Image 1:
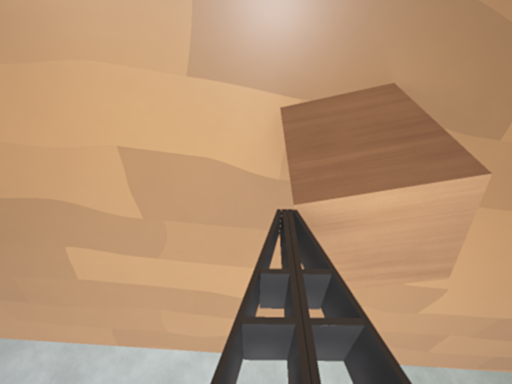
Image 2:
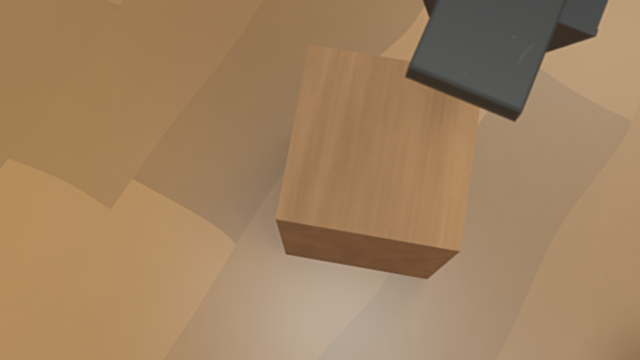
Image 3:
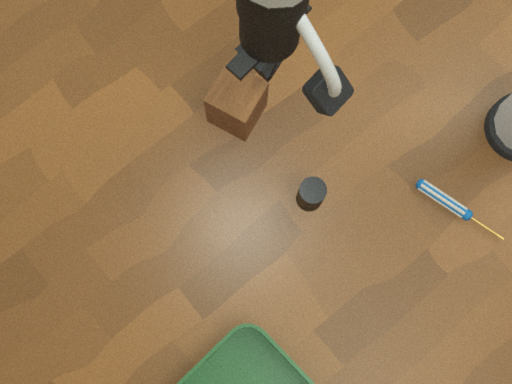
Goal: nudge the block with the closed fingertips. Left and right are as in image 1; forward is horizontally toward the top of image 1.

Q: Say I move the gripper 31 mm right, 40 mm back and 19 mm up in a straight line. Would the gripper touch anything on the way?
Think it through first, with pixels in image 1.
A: Path of the gripper's tip: (285, 222) to (363, 331)
Height above the table: 76 mm to 95 mm
Nothing is in the way.
Answer: No
